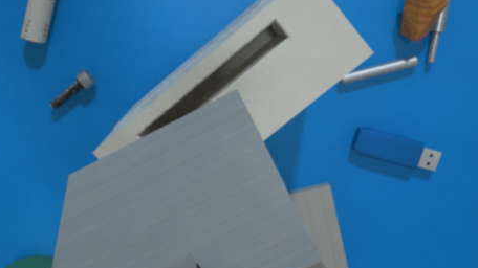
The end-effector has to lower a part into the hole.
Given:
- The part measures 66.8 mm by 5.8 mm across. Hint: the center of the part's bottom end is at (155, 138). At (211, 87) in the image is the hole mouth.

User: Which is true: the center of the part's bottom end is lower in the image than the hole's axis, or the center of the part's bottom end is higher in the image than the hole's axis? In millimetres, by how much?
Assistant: lower, 15.2 mm
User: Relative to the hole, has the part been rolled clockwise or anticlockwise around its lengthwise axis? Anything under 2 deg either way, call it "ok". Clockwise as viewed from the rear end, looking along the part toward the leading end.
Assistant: clockwise
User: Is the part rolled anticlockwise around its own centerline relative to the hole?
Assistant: no
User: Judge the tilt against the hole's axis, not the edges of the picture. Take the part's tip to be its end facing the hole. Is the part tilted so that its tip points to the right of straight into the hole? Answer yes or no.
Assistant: no
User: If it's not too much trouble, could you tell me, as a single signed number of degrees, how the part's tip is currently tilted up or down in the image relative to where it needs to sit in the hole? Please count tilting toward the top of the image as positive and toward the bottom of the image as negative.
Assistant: +16°
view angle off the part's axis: 30 deg
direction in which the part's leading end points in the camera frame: [-0.13, -0.44, 0.89]
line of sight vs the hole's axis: 8 deg
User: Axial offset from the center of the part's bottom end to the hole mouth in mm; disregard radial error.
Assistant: Hard to tell when looking along the axis: about 4 to 25 mm. A side view would help.
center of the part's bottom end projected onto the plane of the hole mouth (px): (161, 125)
